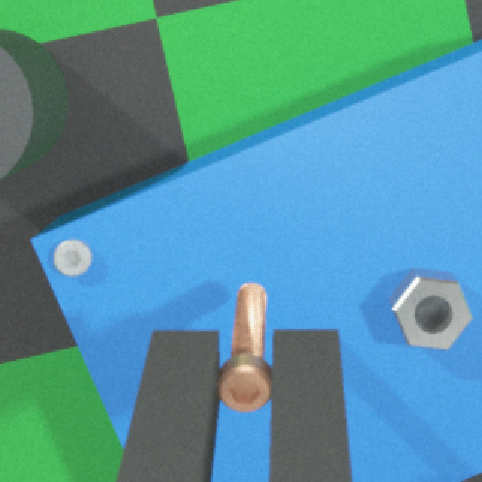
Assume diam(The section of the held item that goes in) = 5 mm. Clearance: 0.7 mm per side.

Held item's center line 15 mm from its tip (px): (247, 352)
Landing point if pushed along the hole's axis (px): (251, 294)

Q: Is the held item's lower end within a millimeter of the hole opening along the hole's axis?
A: Yes

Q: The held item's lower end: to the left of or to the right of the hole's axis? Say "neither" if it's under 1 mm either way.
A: Left
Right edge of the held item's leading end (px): (266, 292)
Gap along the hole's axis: 1 mm

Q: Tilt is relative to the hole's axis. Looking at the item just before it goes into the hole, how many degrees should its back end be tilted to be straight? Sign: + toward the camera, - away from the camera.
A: +16°

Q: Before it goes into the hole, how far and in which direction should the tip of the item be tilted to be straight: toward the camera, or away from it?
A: 16° away from the camera
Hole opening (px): (433, 314)
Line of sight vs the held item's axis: 33 degrees

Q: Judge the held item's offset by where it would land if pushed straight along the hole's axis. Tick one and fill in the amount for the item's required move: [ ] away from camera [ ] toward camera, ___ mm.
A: Away from camera, 11 mm

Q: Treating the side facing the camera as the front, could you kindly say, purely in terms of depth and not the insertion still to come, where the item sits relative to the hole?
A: In front of it
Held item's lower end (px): (251, 295)
